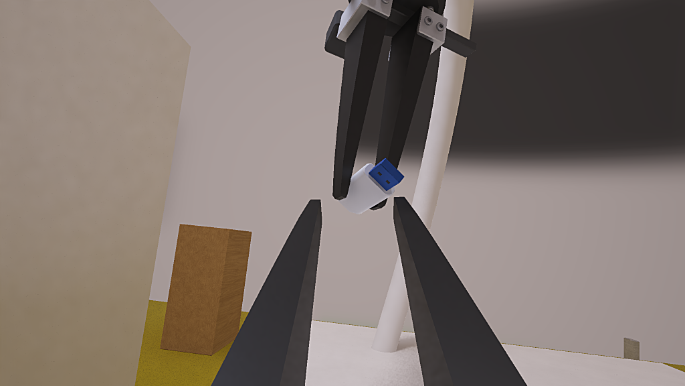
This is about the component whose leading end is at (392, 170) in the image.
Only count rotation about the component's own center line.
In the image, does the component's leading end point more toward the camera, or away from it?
Toward
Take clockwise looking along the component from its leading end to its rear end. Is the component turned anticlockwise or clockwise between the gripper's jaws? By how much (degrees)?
Clockwise, 30.4 deg
